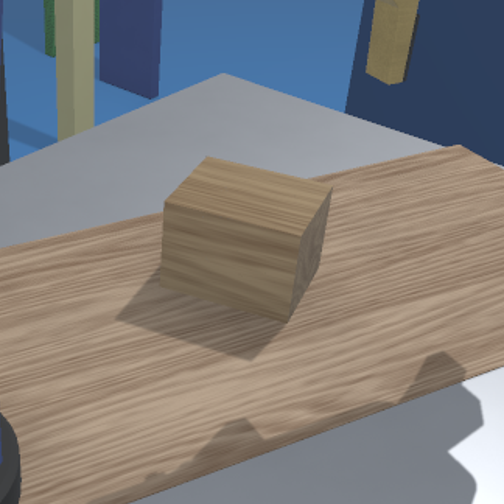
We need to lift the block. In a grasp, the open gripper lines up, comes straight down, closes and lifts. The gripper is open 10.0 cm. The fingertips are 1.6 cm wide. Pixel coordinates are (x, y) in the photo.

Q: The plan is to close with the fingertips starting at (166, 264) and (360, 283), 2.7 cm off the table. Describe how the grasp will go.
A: It slips out as the fingers close.
